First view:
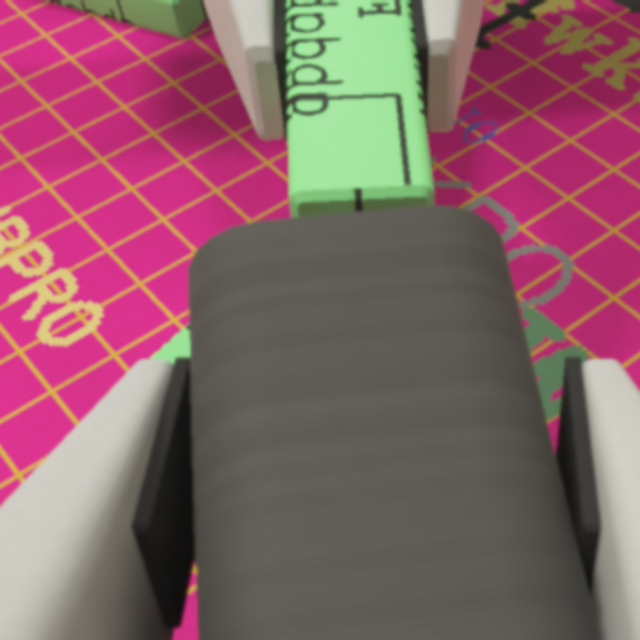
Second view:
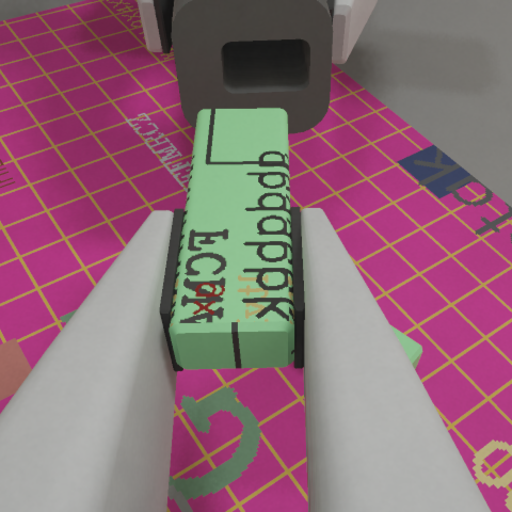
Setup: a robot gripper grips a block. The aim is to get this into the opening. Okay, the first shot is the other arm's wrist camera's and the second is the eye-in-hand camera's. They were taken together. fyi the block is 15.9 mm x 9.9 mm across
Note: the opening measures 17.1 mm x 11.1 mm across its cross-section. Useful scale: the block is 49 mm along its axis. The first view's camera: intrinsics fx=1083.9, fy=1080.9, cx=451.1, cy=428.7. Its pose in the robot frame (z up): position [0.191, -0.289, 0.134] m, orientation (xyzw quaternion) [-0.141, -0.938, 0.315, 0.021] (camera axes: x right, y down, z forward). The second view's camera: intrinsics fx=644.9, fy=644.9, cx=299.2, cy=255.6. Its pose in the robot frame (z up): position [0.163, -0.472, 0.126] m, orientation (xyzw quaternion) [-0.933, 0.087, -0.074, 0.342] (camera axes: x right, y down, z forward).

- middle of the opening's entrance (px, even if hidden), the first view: [329, 317]
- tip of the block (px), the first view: [363, 226]
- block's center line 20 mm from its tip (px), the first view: [355, 108]
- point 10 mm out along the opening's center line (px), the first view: [320, 244]
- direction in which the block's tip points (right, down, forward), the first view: [0.10, 0.82, -0.56]
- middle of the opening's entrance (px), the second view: [266, 67]
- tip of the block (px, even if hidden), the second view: [243, 129]
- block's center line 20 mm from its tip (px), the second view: [240, 203]
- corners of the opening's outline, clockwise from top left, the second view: [219, 42], [310, 38], [309, 90], [224, 94]
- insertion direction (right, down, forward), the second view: [-0.09, -0.71, 0.70]
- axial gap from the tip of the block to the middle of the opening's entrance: 15 mm
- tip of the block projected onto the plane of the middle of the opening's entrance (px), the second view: [241, 84]
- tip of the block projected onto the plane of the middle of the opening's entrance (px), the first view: [380, 333]
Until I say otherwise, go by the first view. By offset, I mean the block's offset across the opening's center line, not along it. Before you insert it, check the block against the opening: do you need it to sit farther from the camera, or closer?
Closer
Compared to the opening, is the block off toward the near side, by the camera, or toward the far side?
Toward the far side, 4 mm.
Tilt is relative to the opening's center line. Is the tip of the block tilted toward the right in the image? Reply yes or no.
no
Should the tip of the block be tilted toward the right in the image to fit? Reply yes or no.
yes
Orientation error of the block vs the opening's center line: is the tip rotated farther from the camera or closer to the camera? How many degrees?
1° closer
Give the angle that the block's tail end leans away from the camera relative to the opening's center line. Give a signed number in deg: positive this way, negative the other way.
1
